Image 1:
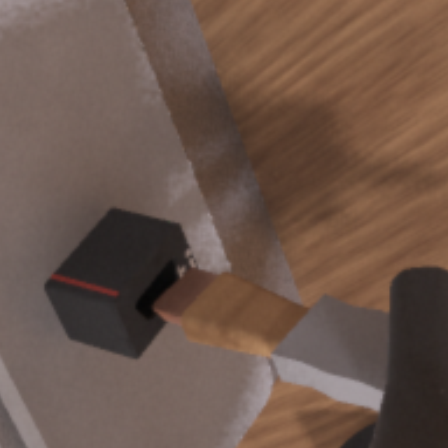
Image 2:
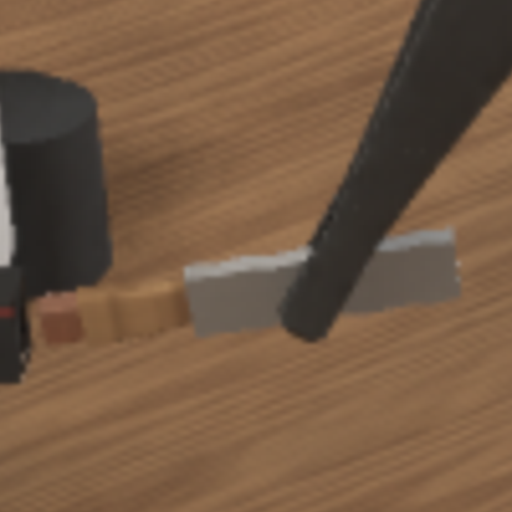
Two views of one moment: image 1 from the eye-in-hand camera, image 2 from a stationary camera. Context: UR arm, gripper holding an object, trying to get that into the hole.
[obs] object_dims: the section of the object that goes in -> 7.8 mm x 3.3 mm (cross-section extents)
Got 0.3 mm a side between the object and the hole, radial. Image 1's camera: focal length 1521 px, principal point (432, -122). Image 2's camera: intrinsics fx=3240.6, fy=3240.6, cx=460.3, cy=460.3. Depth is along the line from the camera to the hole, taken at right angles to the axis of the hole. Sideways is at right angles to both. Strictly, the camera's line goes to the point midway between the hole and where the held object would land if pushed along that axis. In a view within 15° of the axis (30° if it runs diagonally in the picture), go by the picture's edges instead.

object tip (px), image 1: (176, 295)
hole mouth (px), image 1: (160, 291)
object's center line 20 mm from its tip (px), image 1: (289, 332)
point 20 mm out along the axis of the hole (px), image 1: (285, 325)
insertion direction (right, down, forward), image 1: [-0.86, -0.07, 0.51]
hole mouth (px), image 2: (23, 325)
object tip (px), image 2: (42, 324)
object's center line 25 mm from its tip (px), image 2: (208, 299)
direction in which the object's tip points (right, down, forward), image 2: [-0.99, 0.14, 0.02]
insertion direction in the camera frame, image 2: [-1.00, 0.01, 0.03]
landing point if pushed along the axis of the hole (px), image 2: (23, 324)
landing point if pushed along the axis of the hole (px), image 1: (159, 290)
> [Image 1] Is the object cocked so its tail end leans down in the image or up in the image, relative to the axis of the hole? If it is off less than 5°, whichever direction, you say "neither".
neither
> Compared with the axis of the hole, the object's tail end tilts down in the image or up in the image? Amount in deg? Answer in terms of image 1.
2° down
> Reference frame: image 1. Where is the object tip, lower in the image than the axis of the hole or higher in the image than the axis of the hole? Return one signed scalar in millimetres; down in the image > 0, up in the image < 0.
0.0
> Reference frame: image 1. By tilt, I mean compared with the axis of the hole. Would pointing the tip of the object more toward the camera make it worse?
No
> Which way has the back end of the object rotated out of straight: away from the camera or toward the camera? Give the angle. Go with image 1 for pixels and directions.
Toward the camera, 8°
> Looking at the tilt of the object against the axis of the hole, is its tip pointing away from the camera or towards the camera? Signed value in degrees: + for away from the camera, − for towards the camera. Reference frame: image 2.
-1
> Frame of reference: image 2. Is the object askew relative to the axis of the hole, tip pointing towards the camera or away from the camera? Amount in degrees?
1° towards
